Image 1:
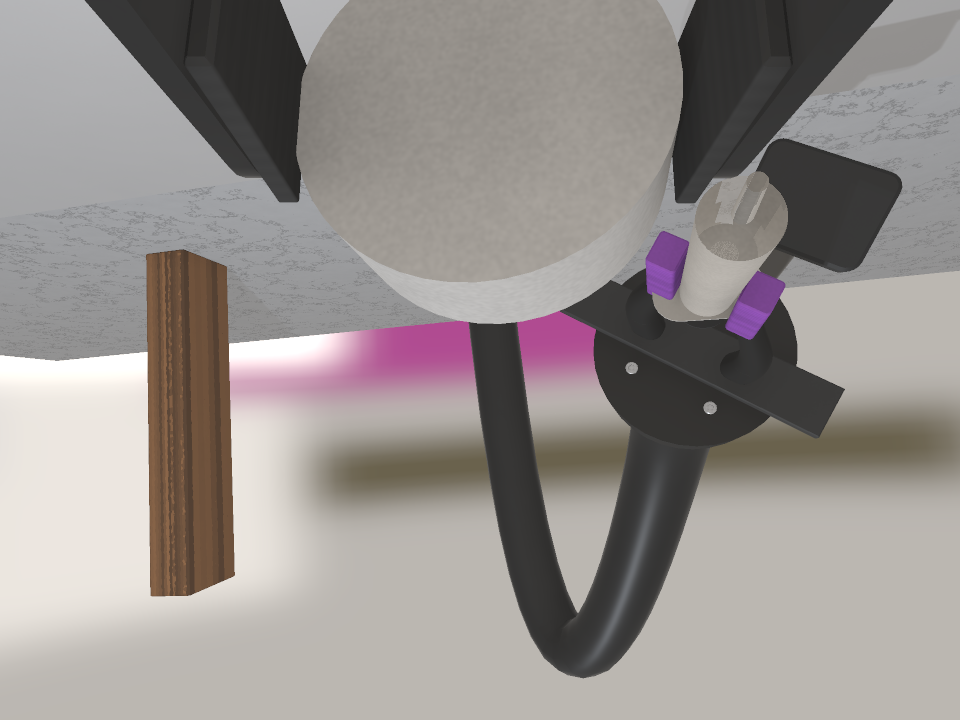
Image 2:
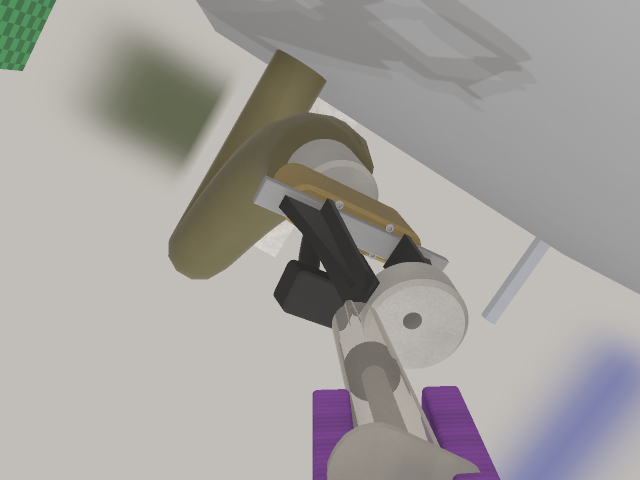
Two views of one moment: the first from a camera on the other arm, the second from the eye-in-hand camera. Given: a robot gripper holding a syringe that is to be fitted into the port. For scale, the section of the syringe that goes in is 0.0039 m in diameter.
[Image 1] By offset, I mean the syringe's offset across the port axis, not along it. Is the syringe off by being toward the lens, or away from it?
Away from the lens, 7.2 mm.
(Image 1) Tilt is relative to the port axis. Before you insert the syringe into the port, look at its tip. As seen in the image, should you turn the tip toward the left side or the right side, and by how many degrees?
The right side, 3 degrees
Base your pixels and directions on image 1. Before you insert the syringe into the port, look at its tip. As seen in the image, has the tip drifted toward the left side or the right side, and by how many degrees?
The left side, 3 degrees
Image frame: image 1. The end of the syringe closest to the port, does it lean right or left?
It leans left.
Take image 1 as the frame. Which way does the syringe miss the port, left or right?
right
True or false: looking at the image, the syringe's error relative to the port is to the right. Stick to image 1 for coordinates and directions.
True
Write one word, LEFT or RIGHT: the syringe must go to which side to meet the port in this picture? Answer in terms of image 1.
LEFT
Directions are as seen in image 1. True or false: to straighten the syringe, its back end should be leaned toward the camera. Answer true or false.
true
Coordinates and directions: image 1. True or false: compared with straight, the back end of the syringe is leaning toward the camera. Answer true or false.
false
